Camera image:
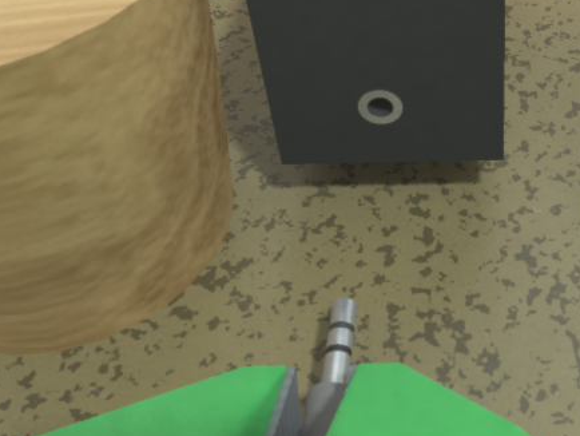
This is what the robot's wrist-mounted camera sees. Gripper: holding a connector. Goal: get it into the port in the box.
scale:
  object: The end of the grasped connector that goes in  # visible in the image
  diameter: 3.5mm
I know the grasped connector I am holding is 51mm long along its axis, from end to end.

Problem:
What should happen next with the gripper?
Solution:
Shift the connector 1.4 mm right and 14.0 mm toward the camera. Then slide it straight in.
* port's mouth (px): (380, 107)
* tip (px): (345, 302)
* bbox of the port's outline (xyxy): [367, 97, 393, 117]
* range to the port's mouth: 13.1 cm
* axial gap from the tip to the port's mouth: 26.7 mm
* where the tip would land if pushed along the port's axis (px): (363, 167)
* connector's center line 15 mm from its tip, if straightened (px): (331, 403)
